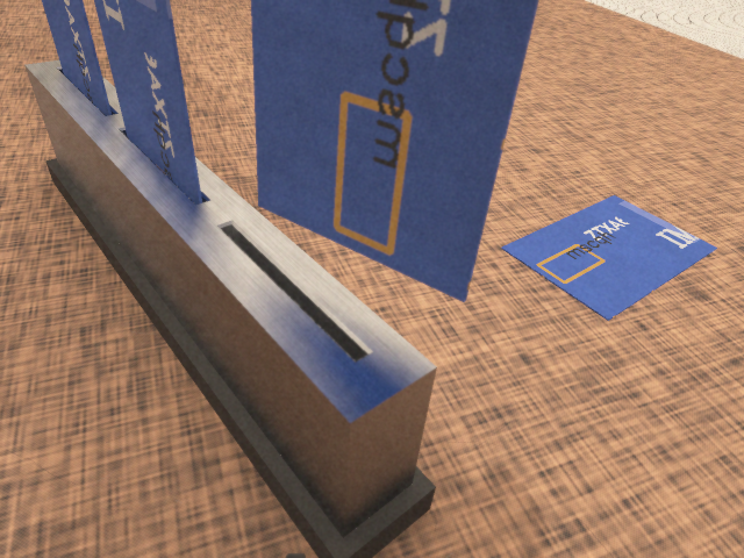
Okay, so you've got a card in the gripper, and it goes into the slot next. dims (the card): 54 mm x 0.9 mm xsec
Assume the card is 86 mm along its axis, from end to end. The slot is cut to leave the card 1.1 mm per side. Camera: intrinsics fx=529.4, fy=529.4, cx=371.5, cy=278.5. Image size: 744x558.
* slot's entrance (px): (284, 280)
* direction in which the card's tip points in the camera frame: [-0.09, 0.81, 0.57]

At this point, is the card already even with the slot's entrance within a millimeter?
no
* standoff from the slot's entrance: 1.19 cm
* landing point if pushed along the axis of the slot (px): (349, 291)
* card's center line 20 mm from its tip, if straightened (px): (355, 162)

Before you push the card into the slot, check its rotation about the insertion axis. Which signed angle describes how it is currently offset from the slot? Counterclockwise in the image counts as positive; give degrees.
+14°

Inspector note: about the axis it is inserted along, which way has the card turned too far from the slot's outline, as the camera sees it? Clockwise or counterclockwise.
counterclockwise

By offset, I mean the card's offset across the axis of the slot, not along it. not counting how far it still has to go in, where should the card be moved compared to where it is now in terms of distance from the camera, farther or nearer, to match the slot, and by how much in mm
farther, 3.9 mm

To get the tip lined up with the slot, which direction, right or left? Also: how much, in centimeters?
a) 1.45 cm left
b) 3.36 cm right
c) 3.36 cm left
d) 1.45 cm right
a

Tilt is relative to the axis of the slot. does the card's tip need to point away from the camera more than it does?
yes

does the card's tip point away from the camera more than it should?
no

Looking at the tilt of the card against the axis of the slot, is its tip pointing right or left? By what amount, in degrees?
2° left

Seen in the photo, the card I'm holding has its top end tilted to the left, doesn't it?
No
